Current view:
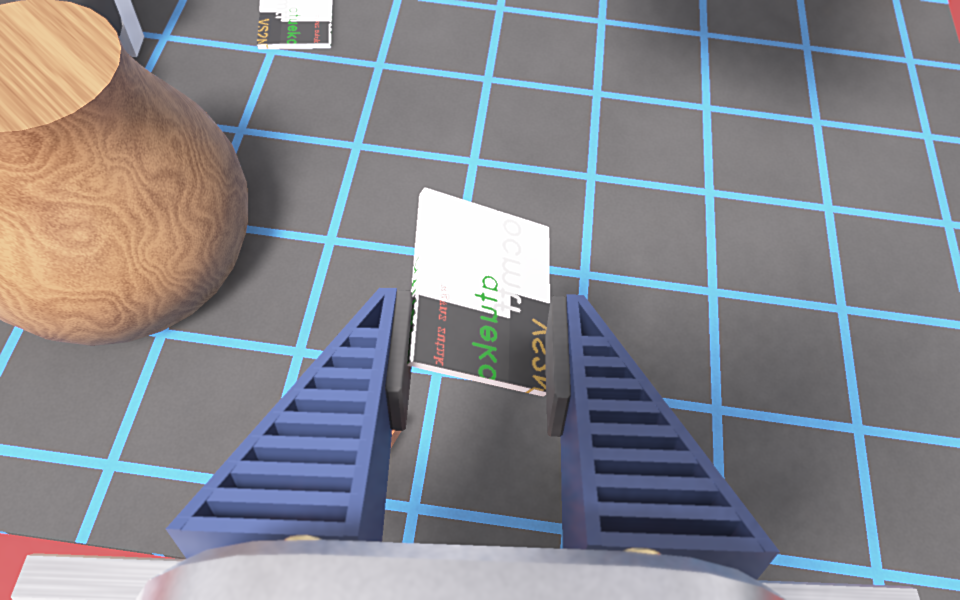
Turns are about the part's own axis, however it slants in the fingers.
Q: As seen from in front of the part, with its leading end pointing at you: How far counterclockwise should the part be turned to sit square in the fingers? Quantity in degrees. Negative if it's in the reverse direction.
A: -25
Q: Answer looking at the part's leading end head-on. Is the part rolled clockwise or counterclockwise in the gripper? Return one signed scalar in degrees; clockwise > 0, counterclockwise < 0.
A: -25
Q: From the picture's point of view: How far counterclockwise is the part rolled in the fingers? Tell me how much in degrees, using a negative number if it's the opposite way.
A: -25
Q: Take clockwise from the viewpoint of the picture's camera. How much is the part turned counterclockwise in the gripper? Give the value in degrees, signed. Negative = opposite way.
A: -25
